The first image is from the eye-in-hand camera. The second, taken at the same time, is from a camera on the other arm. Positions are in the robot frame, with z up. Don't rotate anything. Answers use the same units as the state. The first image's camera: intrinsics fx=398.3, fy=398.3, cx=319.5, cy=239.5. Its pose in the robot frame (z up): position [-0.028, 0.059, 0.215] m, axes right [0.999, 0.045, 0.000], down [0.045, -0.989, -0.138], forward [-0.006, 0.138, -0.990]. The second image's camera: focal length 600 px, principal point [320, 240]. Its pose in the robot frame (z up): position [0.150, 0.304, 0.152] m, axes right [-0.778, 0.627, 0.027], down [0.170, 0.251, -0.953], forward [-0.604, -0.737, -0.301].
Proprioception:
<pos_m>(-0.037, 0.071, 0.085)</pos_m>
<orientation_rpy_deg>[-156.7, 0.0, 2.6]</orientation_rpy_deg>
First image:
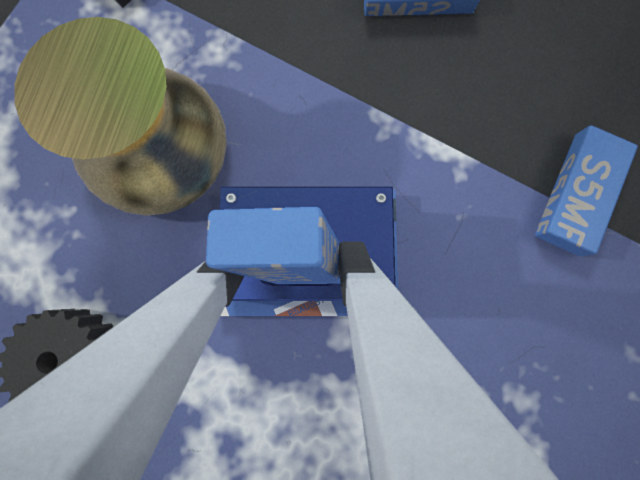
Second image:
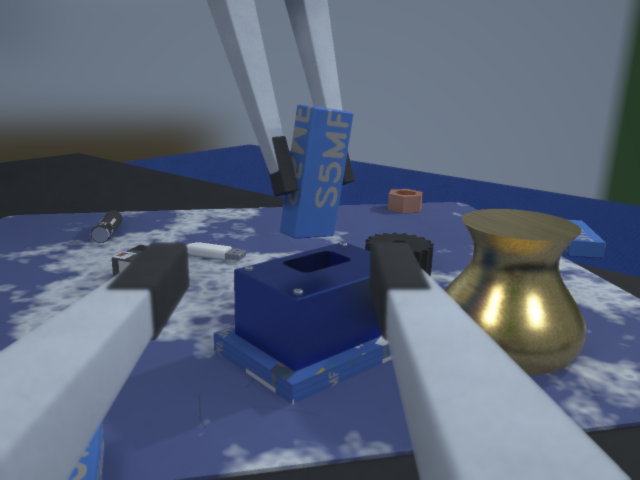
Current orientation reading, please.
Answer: [-156.7, 0.0, 2.6]
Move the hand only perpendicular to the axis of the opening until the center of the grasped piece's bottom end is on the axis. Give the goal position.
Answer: (-0.042, 0.074, 0.085)
